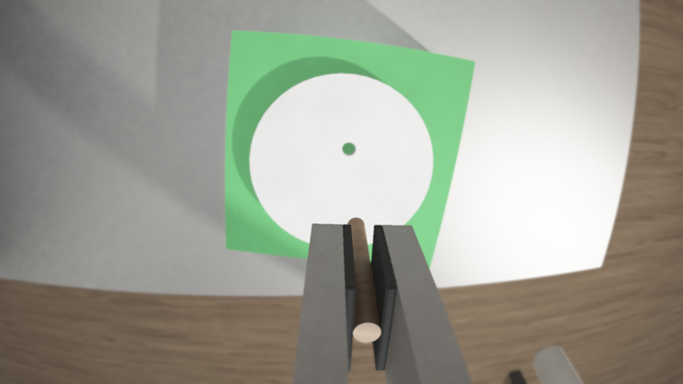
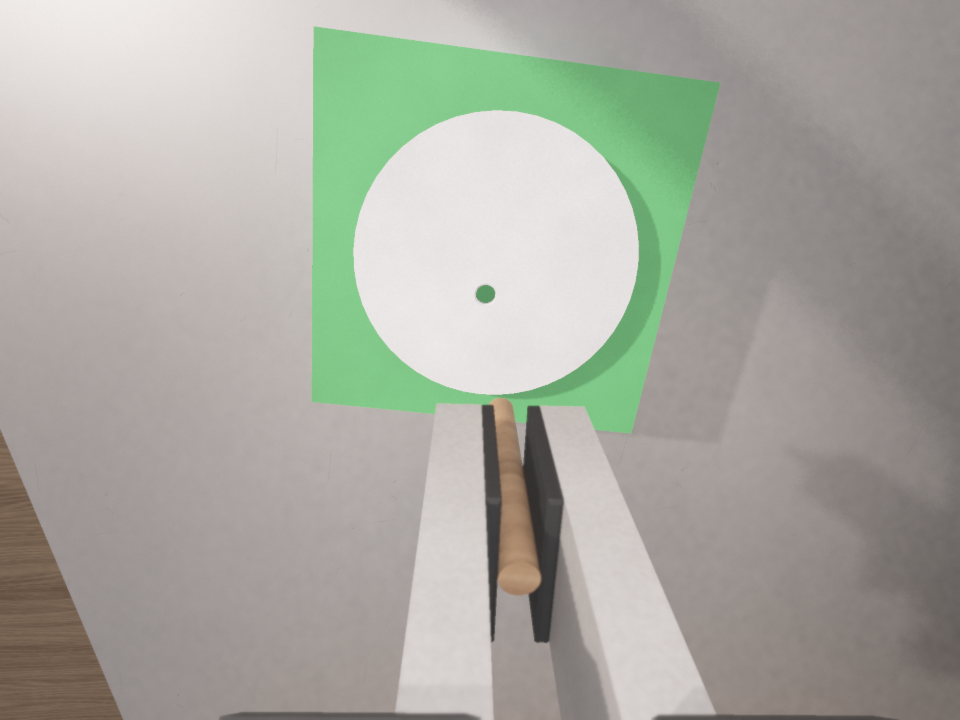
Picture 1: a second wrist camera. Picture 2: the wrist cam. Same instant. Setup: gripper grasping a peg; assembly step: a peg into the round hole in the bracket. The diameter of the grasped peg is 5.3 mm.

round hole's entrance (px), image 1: (348, 149)
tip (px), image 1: (355, 225)
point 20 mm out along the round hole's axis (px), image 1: (350, 160)
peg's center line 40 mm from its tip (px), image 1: (365, 313)
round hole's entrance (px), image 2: (485, 295)
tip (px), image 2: (500, 409)
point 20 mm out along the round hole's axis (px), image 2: (487, 311)
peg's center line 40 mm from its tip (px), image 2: (515, 546)
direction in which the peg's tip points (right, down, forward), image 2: [-0.02, -0.37, 0.93]
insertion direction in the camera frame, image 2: [-0.02, -0.37, 0.93]
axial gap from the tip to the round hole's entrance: 87.7 mm
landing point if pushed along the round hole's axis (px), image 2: (487, 295)
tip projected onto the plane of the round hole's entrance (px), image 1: (347, 148)
